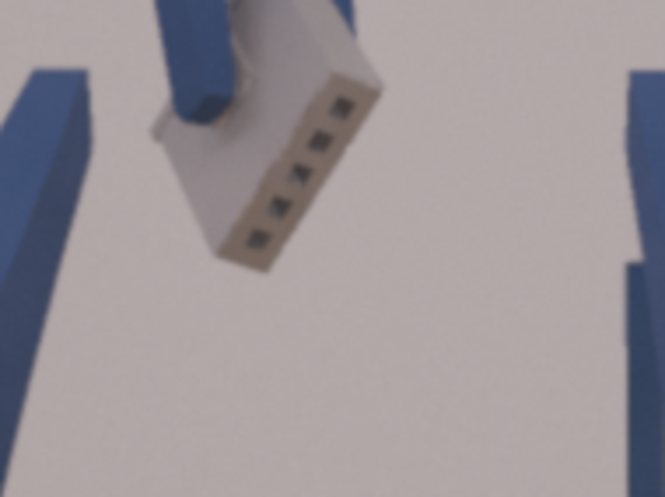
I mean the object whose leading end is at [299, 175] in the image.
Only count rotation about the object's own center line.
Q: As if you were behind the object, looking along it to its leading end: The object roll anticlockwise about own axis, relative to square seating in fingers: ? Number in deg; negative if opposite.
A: 13
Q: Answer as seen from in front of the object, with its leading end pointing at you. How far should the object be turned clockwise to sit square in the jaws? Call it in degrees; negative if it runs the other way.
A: -13
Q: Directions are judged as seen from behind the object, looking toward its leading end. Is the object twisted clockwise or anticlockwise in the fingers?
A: anticlockwise
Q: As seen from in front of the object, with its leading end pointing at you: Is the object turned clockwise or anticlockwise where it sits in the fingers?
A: clockwise
